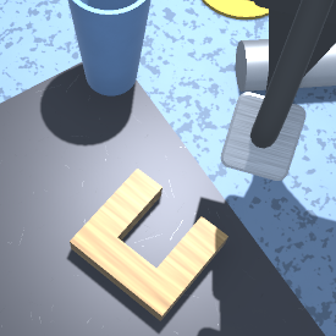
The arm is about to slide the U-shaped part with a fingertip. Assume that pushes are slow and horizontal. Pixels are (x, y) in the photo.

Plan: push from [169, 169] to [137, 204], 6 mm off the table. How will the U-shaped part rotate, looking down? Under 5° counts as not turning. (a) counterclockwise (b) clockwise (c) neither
a
